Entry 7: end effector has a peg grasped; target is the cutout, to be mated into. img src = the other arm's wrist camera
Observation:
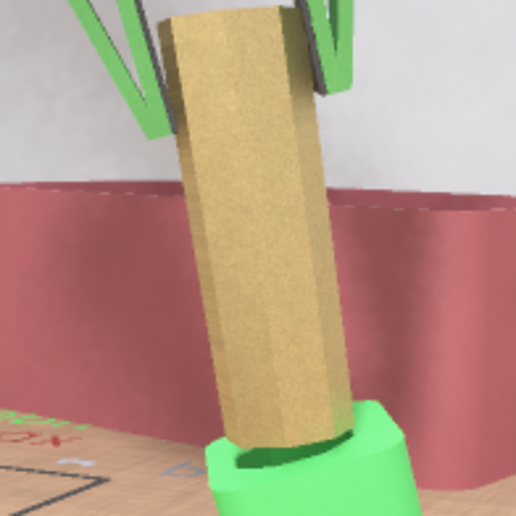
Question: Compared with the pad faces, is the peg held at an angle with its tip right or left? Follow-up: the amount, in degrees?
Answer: left, 7°
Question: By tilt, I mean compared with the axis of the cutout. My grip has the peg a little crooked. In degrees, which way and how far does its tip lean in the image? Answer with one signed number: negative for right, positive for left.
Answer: 7°
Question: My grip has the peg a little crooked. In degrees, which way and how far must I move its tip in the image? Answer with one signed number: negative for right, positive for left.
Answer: -7°
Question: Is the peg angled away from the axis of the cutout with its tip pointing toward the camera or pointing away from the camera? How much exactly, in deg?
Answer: toward, 1°
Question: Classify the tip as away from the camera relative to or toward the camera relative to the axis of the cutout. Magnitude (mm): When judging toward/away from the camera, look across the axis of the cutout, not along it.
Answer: Can't tell exactly from this view: somewhere between 12.0 mm toward and 1.0 mm toward. A closer look or another angle would help.
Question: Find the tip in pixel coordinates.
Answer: (290, 432)
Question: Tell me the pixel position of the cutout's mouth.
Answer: (292, 446)
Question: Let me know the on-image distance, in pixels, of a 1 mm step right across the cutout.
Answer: 4.5
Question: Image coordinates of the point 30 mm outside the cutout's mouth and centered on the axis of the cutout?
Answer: (254, 309)
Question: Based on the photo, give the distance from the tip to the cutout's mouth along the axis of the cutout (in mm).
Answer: 4.4 mm
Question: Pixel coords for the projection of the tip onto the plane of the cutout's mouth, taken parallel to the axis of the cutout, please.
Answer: (296, 452)
